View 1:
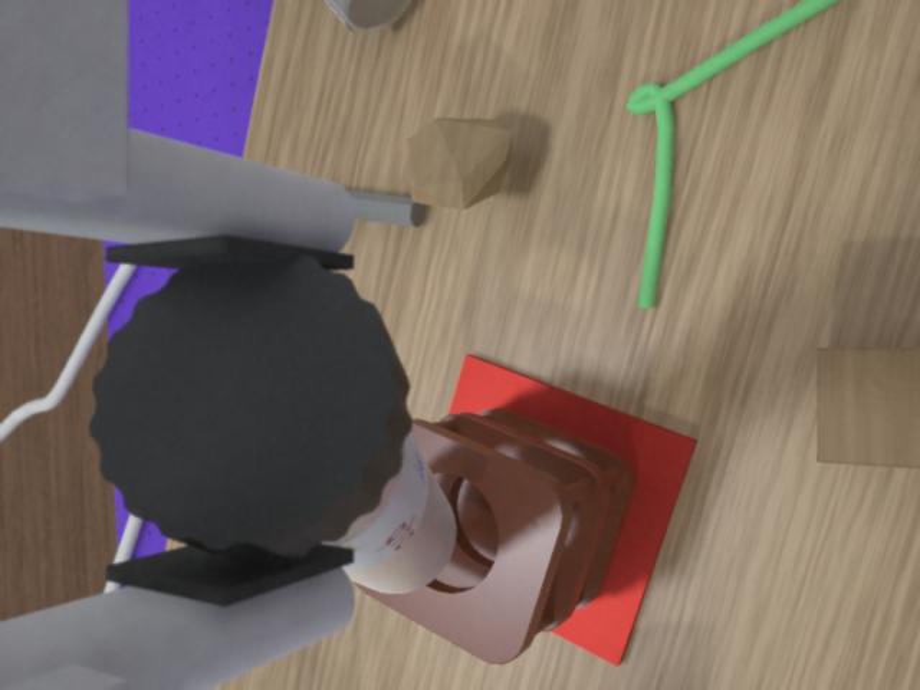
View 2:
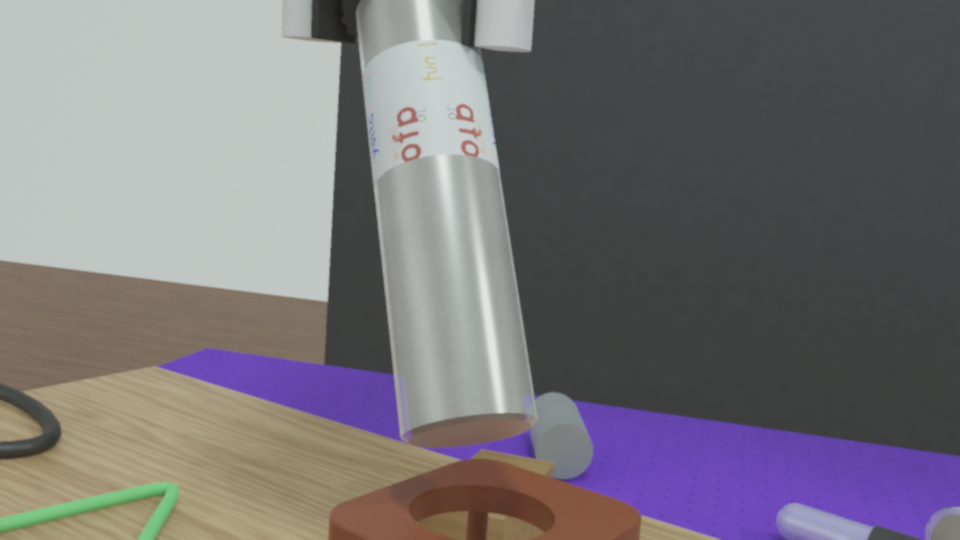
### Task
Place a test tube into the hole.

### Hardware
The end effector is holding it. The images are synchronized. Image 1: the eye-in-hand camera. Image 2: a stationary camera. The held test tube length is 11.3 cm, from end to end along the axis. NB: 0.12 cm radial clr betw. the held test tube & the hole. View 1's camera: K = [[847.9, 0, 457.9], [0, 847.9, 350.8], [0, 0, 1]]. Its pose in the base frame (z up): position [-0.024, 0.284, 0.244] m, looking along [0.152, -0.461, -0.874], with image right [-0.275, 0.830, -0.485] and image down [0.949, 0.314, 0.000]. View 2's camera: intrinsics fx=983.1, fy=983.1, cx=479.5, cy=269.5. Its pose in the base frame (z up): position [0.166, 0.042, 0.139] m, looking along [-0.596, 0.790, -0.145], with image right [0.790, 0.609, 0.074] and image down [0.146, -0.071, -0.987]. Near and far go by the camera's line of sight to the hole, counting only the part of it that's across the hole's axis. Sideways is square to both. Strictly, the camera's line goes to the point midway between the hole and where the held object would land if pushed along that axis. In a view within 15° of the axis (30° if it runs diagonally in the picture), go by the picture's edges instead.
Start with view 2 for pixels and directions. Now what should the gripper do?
Swing the test tube's rear end 12° right and 28° towards the camera, pivoting on its leading end. Move the test tube 0.36 cm right and 0.20 cm away from the camera. Then guide it straight in.
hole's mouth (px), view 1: [444, 532]
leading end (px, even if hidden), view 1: [397, 533]
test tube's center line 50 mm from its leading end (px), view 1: [355, 493]
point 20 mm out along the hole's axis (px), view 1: [401, 549]
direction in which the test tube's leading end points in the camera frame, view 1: [0.09, 0.34, 0.94]
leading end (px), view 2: [470, 434]
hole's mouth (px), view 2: [482, 511]
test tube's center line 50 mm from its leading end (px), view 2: [440, 208]
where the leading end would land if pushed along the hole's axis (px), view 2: [464, 514]
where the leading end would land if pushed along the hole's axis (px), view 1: [434, 520]

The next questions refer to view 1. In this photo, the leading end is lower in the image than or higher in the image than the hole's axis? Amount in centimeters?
higher, 0.37 cm

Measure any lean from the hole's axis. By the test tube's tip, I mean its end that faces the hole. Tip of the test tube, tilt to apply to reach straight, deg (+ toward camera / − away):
29°

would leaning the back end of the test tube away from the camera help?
yes
